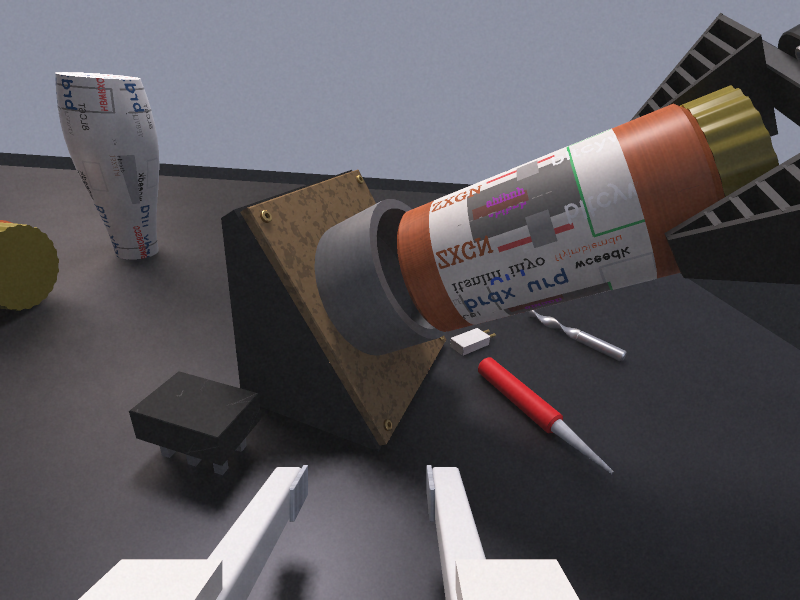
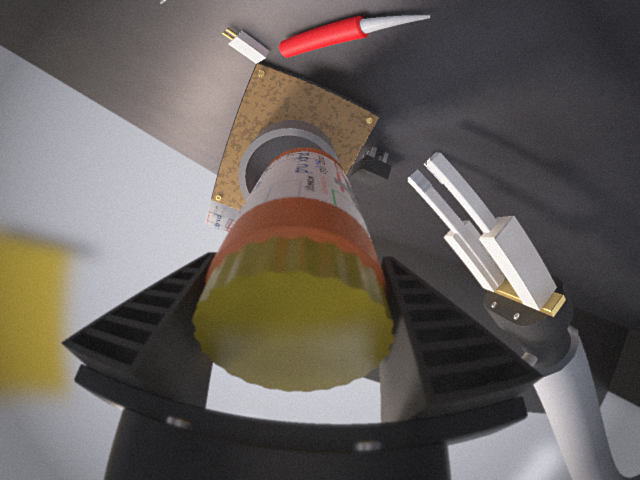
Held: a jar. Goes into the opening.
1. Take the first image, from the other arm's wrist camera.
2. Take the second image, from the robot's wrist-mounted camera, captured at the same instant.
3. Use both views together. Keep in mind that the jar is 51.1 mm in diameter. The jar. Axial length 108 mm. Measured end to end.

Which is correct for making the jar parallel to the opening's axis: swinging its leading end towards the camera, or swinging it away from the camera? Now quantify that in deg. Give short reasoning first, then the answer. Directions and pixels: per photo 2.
Leading end at (304, 189)
50 mm back along its center line: (301, 230)
If it were straight, that would be at (303, 238)
The difference has a component of 8.0 px towards the camera
At about 1.96 px/mm, that's 8.0 / 1.96 = 4.1 mm
Its tail end leans asin(4.1 / 50) = 5° that way, so its leading end points away from the camera
Answer: Towards, 5°

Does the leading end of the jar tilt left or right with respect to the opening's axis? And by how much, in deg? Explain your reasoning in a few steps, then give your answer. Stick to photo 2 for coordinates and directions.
Leading end at (304, 189)
50 mm back along its center line: (301, 230)
If it were straight, that would be at (303, 238)
The difference has a component of 3.6 px left
At about 2.38 px/mm, that's 3.6 / 2.38 = 1.5 mm
Its tail end leans asin(1.5 / 50) = 2° that way, so its leading end points right
Answer: Right, 2°

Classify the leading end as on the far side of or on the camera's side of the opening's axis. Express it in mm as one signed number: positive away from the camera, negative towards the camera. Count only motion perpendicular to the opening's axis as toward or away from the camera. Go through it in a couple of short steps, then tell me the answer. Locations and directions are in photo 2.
Photo 2: leading end at (304, 189), opening at (289, 179)
Photo 1: leading end at (427, 271), opening at (416, 267)
Let g be the gap along the axis, d the offset away from photo 2's camera, and s the offset to the right in photo 2
s ≈ 9.9 mm
In photo 2 it looks 4.3 mm out along the axis: 0.39 g + 0.92 d - 0.07 s = 4.3
In photo 1 it looks 3.3 mm out along the axis: 0.89 g - 0.22 d - 0.4 s = 3.3
Solving: g = 8.6 mm, d = 1.8 mm
Answer: 1.8

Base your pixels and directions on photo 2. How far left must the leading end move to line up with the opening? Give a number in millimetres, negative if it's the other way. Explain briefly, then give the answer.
Leading end at (304, 189), opening at (289, 179)
Gap along the axis ≈ 8.5 mm
Pushed straight in, it lands at (305, 183)
Its miss has a component of 16.0 px right
Scale that way ≈ 1.62 px/mm
Offset = 16.0 / 1.62 = 9.9 mm
Answer: 9.9
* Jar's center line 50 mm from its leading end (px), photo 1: (550, 231)
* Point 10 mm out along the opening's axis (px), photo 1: (436, 259)
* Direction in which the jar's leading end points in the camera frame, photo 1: [-0.86, 0.26, 0.43]
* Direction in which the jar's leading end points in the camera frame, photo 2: [-0.02, -0.52, 0.86]
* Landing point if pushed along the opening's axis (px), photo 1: (409, 278)
